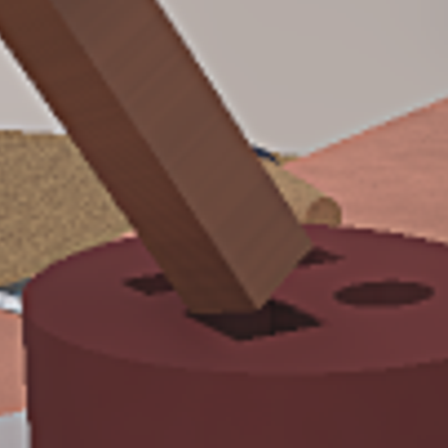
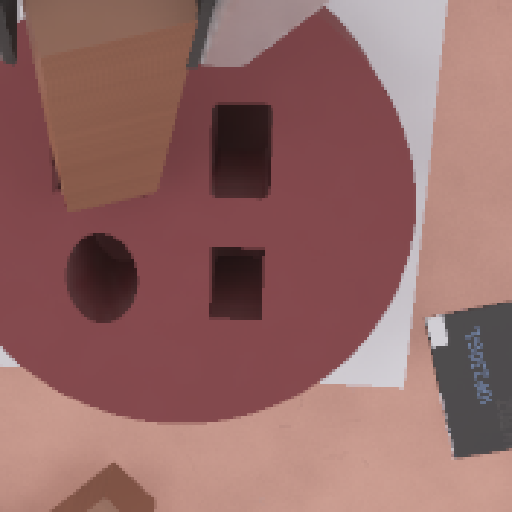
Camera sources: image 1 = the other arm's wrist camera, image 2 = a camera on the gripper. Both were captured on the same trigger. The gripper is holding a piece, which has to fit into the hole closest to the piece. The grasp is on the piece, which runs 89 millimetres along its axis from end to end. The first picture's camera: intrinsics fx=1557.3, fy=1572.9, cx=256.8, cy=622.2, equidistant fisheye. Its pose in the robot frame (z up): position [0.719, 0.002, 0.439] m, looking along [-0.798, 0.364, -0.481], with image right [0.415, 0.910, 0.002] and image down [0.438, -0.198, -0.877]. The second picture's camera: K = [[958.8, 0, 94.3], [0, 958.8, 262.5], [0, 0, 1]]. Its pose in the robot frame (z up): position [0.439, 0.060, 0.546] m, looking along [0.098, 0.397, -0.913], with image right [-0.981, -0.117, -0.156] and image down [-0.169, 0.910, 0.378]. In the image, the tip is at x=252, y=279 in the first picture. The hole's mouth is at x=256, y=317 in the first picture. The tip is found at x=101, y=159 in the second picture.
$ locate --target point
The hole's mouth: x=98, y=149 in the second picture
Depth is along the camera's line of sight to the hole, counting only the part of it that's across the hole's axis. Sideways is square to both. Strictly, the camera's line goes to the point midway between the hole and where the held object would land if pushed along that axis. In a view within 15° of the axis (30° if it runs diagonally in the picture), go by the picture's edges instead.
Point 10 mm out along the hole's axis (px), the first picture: x=256, y=266
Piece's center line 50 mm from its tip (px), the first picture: x=108, y=63
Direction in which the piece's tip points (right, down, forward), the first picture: [0.50, 0.67, 0.55]
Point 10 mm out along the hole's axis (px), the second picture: x=90, y=162
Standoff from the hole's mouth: 7.0 mm
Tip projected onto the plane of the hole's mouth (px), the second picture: x=106, y=150
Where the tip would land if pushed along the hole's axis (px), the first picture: x=252, y=315
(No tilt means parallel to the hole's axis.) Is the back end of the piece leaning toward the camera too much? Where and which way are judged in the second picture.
Yes
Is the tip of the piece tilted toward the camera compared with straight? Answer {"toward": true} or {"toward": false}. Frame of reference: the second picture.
{"toward": false}
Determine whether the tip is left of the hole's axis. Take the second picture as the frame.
No
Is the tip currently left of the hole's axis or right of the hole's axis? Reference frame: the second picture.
Right
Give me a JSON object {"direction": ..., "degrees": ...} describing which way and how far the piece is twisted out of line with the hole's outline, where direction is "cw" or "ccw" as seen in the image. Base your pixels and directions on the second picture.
{"direction": "ccw", "degrees": 15}
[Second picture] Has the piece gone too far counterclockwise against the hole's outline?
Yes
